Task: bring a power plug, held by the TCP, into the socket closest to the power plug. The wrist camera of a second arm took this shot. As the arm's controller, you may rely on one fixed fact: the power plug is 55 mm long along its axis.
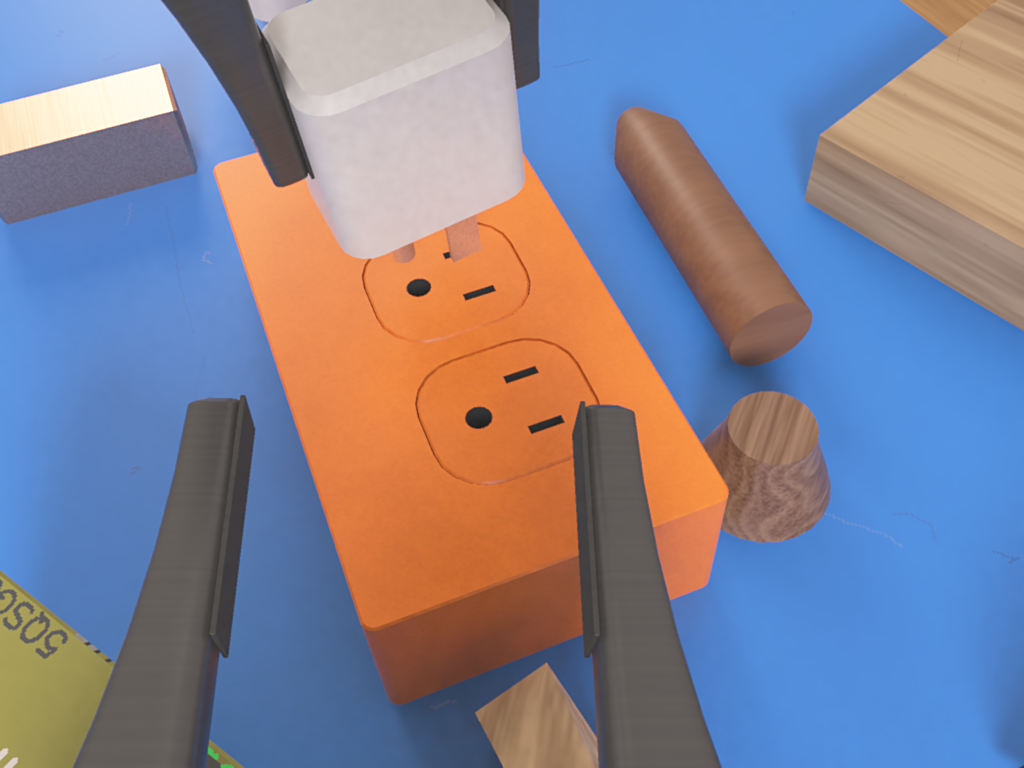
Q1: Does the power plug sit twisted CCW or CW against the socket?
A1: It sits twisted 6° CCW.
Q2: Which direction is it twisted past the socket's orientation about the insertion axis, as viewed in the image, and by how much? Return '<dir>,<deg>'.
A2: counterclockwise,6
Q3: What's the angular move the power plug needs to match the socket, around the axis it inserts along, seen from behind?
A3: 6 degrees clockwise
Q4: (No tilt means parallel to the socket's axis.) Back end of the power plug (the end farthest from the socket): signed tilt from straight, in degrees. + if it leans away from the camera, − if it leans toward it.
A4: -5°
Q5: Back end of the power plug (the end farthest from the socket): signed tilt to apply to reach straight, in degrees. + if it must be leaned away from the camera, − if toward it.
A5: 5°
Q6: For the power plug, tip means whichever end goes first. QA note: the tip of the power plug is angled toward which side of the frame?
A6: Right
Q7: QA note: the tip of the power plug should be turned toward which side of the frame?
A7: Left
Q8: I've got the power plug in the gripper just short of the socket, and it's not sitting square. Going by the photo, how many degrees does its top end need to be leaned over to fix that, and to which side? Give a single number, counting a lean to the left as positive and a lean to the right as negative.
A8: -3°
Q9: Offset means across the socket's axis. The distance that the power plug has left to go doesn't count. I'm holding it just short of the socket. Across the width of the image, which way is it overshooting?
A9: To the left.
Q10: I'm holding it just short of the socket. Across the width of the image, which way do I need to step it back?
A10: To the right.
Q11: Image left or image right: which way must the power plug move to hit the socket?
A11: Image right
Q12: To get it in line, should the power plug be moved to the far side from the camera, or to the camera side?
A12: To the camera side, 3.3 mm.
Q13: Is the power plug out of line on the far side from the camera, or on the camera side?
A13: On the far side from the camera, 3.3 mm.
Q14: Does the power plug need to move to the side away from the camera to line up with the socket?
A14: No
